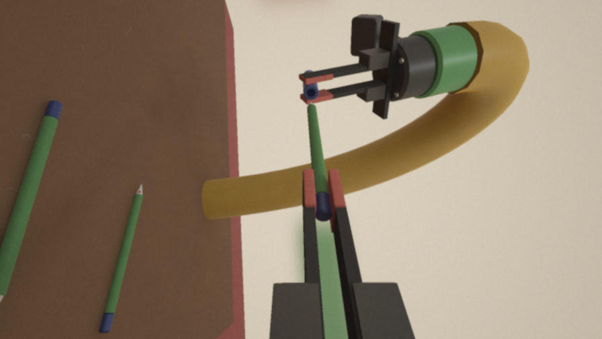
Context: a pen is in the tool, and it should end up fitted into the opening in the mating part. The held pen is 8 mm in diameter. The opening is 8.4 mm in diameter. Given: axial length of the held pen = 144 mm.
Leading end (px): (310, 102)
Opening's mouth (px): (311, 92)
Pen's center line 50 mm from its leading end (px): (313, 127)
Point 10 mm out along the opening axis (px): (311, 96)
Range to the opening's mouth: 27.8 cm
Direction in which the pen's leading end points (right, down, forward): [-0.02, -0.57, 0.82]
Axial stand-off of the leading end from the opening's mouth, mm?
Hard to tell at this size: about 0 to 25 mm. A closer look would help.
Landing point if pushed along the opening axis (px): (309, 93)
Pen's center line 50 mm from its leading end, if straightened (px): (313, 127)
